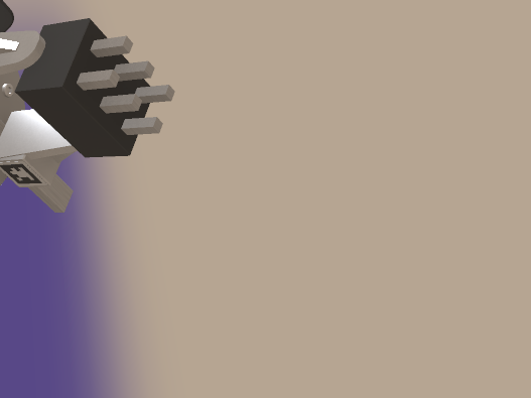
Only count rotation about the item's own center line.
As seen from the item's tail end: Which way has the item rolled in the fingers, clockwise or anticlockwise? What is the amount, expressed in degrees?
Clockwise, 3 deg
